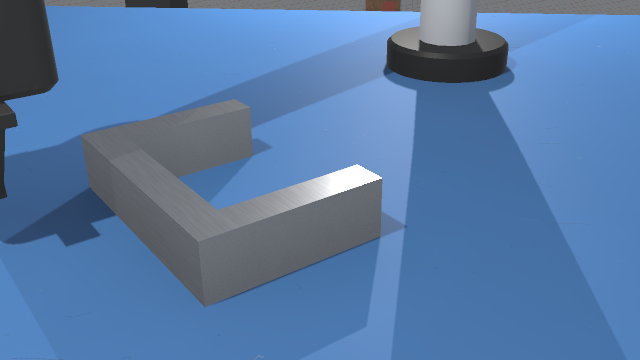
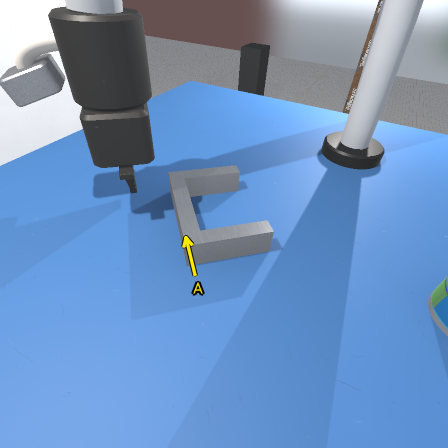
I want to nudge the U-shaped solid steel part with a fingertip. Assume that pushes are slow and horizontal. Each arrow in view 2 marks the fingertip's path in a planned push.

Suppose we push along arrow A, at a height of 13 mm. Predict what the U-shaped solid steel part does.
It slides, and turns clockwise by about 10° (seen from above).
